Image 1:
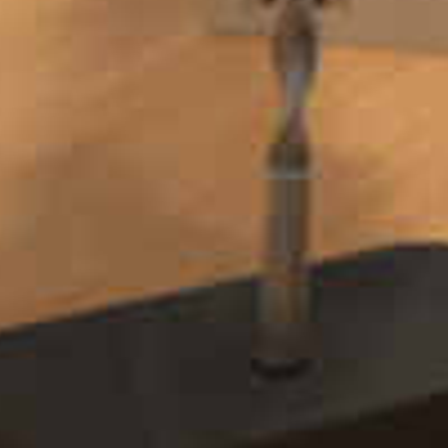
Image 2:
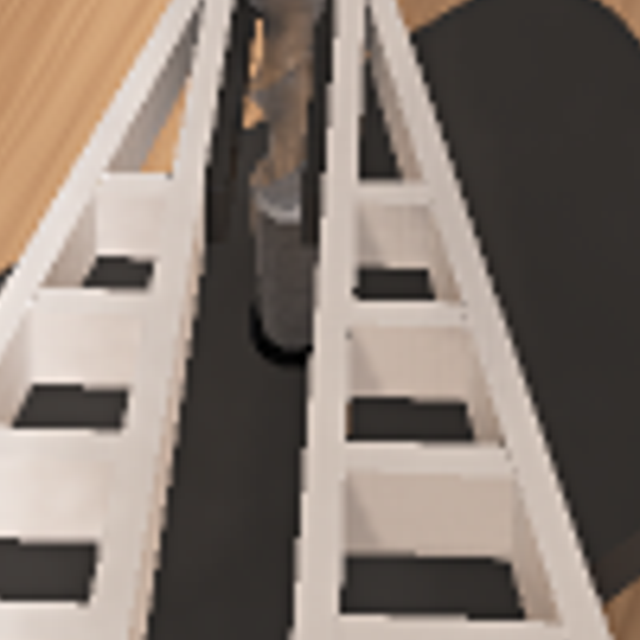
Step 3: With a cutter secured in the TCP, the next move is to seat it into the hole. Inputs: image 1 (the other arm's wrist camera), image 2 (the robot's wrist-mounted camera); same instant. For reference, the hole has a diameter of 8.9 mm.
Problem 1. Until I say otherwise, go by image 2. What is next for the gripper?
It's lined up and straight, so guide it straight in.
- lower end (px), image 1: (280, 362)
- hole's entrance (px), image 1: (280, 363)
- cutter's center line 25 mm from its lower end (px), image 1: (287, 201)
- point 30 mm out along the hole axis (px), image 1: (289, 168)
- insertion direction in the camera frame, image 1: [-0.01, 0.86, 0.51]
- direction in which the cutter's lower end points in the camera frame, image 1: [-0.01, 0.86, 0.51]
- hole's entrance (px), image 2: (293, 322)
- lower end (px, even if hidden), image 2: (294, 317)
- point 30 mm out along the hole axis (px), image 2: (288, 186)
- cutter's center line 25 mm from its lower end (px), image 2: (290, 206)
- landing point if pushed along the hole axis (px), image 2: (294, 318)
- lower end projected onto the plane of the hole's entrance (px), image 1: (280, 364)
